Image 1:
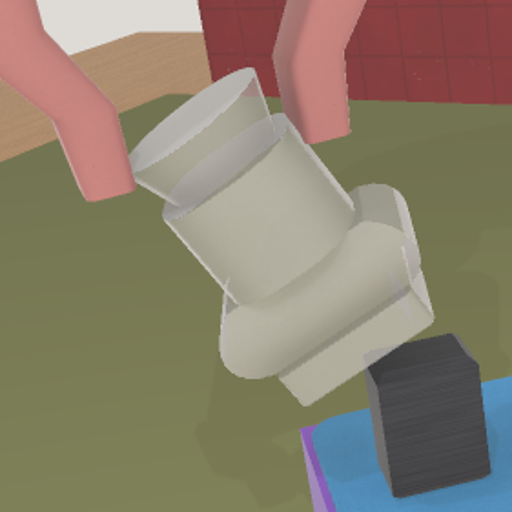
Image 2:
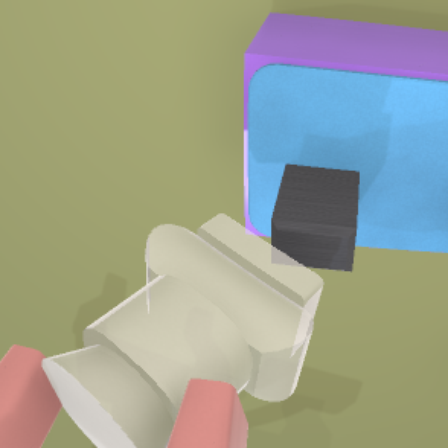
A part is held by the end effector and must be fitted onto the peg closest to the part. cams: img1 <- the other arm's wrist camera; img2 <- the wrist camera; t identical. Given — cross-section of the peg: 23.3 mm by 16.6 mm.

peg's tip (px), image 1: (418, 352)
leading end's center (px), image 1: (364, 336)
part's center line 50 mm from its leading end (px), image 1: (223, 163)
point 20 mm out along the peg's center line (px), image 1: (407, 271)
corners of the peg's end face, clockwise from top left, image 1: (371, 350), (451, 332), (466, 354), (382, 372)
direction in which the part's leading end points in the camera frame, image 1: [0.56, 0.74, 0.38]
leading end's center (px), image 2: (263, 278)
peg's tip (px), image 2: (312, 251)
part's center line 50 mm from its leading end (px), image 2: (130, 392)
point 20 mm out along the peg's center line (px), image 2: (304, 303)
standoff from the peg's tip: 8.5 mm
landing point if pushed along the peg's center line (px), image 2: (268, 257)
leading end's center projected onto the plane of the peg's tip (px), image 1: (370, 371)
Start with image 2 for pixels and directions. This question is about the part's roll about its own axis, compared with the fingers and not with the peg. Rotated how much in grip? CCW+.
-18°
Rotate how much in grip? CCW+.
+18°
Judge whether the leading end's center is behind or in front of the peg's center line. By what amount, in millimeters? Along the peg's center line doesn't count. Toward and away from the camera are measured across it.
behind, 5.8 mm
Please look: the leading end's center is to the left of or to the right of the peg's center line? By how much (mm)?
left, 11.5 mm
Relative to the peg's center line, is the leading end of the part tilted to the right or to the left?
right
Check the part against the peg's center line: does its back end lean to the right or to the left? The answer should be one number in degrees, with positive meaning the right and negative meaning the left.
-28
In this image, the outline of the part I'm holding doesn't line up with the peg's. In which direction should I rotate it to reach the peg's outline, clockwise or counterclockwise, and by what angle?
Counterclockwise, 9°.
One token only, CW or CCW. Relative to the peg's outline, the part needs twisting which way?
CCW
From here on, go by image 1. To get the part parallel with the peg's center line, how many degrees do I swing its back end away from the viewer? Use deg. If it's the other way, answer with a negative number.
3
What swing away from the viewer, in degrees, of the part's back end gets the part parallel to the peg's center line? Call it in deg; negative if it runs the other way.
3
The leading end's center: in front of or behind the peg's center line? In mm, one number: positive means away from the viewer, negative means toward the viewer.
-6.2
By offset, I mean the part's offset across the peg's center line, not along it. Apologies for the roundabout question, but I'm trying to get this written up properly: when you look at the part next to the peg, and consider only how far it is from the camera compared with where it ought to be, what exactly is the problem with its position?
It's too close to the camera
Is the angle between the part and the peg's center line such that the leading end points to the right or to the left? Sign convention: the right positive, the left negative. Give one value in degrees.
28
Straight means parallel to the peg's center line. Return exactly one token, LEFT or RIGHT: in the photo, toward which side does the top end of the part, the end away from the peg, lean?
LEFT
